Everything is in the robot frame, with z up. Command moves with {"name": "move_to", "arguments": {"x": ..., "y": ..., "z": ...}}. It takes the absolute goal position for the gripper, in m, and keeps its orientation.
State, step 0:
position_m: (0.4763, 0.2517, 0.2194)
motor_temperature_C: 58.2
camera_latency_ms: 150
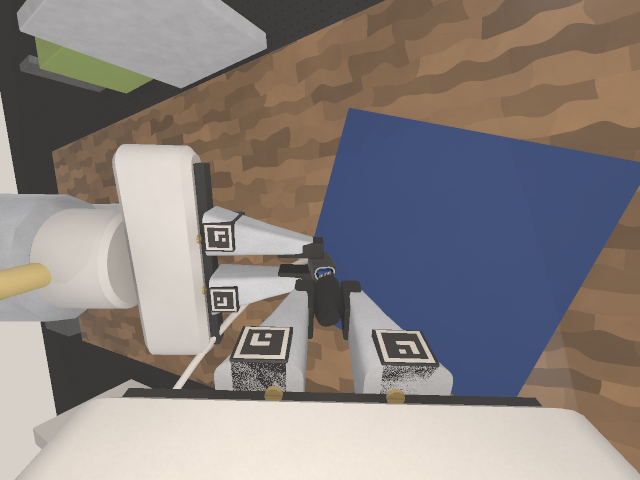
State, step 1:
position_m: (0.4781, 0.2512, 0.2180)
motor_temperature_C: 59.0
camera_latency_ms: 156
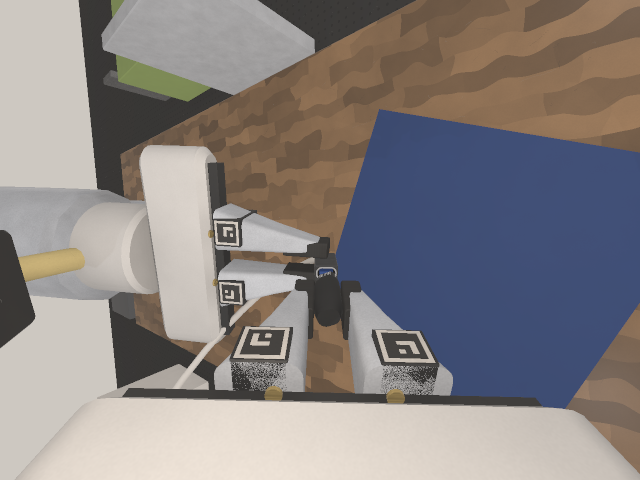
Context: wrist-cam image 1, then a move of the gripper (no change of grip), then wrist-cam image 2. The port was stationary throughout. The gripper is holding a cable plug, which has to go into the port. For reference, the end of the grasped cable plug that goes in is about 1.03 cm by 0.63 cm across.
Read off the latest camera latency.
156 ms
